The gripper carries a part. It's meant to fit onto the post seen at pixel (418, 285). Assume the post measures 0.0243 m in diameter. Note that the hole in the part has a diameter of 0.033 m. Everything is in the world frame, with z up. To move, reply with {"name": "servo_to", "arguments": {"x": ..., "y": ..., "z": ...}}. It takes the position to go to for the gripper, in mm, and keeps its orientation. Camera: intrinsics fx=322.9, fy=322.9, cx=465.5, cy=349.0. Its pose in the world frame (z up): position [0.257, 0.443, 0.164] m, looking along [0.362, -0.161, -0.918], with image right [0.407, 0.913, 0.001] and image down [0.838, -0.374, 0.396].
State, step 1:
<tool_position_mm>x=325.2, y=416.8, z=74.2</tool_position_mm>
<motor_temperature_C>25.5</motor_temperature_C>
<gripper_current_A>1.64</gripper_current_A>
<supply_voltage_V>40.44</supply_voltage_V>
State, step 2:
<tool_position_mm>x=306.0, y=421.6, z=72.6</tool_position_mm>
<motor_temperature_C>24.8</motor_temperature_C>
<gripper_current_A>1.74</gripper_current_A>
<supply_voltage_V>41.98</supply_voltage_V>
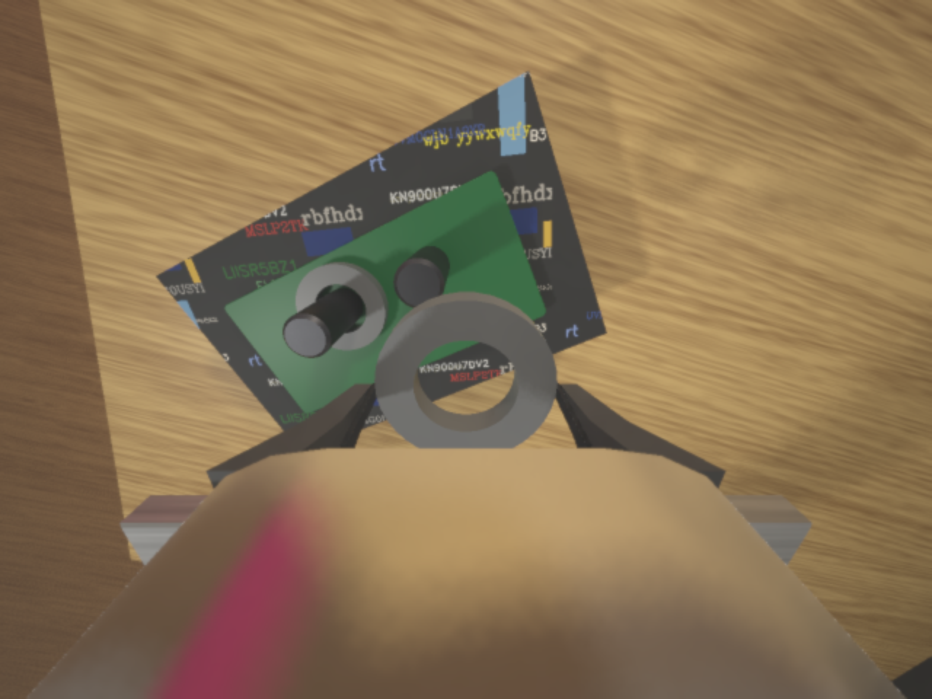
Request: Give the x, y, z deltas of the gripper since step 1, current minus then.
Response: x=-19.2, y=4.8, z=-1.6

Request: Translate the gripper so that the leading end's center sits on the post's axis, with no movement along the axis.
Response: {"name": "servo_to", "arguments": {"x": 279.6, "y": 409.0, "z": 72.6}}
